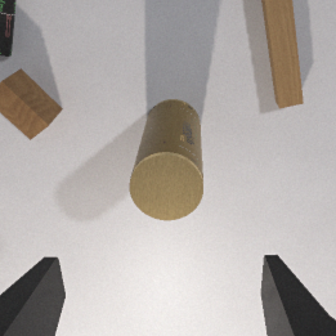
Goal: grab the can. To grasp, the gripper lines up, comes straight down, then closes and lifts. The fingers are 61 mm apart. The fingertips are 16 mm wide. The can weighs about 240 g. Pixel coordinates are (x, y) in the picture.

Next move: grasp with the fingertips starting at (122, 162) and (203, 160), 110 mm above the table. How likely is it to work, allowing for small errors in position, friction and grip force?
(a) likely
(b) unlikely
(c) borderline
c
